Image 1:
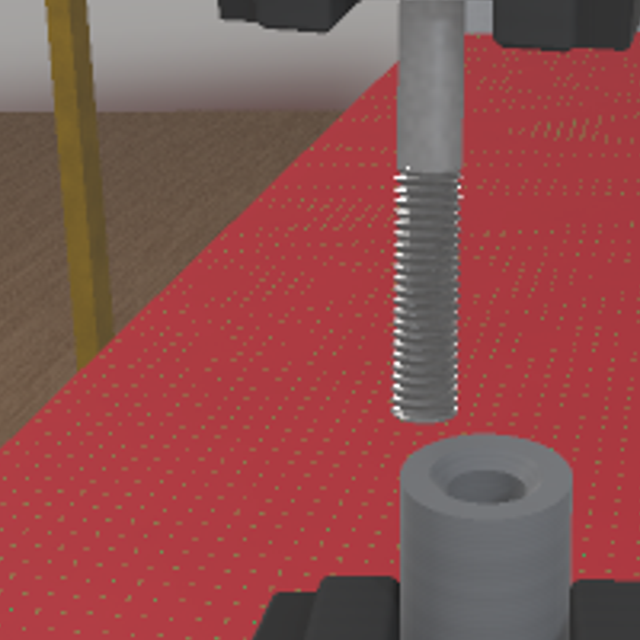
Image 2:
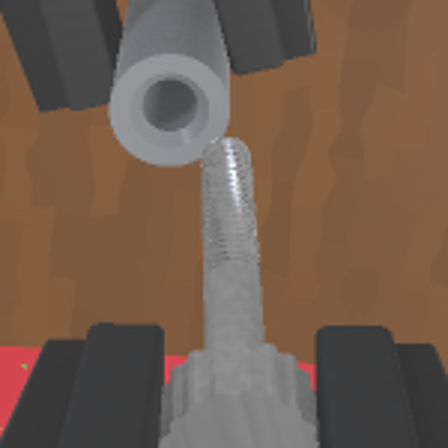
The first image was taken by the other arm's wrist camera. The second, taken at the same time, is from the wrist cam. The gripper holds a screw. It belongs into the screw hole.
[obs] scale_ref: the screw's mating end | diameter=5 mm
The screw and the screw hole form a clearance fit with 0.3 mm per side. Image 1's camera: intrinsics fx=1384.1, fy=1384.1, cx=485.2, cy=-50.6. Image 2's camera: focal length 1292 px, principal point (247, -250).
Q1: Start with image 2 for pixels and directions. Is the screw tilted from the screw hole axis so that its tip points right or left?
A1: left
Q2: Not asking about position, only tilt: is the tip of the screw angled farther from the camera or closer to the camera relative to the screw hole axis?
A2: closer
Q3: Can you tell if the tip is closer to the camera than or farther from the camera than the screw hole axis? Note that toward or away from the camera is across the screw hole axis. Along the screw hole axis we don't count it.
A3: farther
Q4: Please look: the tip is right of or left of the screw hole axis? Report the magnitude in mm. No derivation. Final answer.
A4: right, 5.8 mm
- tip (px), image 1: (424, 413)
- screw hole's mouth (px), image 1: (486, 474)
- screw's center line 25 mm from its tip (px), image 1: (430, 70)
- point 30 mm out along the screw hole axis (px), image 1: (492, 49)
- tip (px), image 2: (226, 156)
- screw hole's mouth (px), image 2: (169, 110)
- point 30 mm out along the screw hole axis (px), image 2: (153, 292)
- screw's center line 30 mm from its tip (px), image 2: (237, 399)
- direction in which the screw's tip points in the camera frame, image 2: [-0.04, -0.32, 0.95]
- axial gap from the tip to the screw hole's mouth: 1.9 mm
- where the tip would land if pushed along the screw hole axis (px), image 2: (225, 147)
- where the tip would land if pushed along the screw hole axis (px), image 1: (424, 438)
